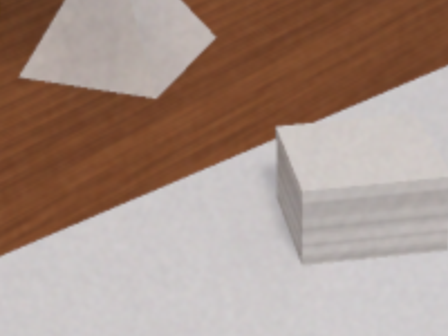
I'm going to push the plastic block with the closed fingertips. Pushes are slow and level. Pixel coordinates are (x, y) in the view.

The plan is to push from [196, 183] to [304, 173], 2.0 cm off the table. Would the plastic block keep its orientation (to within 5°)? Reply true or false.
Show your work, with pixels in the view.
In the view, it goes mostly right.
The center of mass is at [359, 187]. Projected to the push's height, it's at [360, 167].
The push's line passes through the center of mass.
Pushing right, through the center of mass, slides it with almost no turn.
Answer: true
